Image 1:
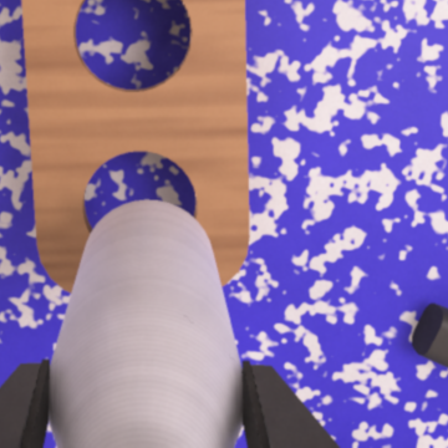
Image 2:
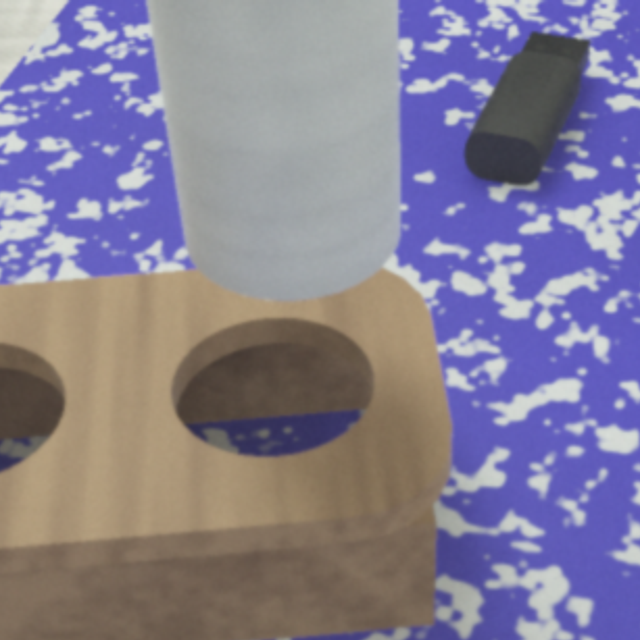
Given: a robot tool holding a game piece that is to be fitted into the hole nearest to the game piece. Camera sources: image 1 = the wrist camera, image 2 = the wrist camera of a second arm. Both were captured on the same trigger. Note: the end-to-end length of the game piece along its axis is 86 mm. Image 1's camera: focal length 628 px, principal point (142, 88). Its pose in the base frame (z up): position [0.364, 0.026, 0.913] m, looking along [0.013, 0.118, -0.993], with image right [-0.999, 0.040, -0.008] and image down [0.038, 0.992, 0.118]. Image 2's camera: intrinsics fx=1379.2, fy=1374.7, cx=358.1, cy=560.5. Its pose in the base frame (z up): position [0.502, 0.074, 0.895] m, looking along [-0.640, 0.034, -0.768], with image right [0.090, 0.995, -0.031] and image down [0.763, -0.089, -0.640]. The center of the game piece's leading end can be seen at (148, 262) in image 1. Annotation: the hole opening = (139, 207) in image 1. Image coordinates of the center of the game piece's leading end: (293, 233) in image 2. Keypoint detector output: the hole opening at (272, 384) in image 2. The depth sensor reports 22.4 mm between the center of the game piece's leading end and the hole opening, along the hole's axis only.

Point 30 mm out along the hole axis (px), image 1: (138, 256)
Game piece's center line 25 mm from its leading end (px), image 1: (147, 323)
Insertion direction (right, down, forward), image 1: [0.01, -0.12, 0.99]
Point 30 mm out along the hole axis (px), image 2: (252, 191)
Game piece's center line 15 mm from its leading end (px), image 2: (283, 124)
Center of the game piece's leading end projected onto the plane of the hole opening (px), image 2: (304, 372)
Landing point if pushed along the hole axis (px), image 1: (148, 224)

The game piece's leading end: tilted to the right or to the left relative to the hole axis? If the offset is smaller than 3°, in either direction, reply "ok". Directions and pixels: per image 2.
ok

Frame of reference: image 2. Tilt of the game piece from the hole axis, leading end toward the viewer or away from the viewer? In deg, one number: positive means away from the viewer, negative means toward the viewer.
+0.6

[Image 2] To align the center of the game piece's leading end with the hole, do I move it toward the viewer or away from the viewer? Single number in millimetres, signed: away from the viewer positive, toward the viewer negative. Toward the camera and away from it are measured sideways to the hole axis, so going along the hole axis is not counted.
-1.8

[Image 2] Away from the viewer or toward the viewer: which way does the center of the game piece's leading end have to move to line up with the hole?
Toward
